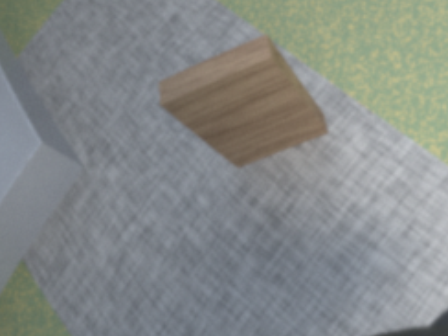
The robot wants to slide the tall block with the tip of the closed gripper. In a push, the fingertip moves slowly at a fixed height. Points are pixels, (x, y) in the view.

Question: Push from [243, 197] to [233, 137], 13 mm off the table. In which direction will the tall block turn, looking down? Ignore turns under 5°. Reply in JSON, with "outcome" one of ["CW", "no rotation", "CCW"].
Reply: {"outcome": "CW"}

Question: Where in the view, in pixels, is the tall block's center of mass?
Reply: [249, 109]
